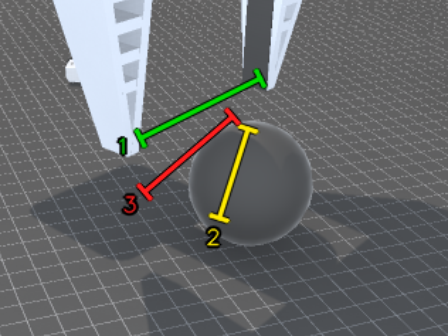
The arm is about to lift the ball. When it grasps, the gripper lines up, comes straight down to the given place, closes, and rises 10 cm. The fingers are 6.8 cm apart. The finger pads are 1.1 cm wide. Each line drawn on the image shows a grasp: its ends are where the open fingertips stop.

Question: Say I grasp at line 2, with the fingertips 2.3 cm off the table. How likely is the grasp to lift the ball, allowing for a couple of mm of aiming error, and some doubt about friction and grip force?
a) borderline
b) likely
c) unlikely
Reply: b
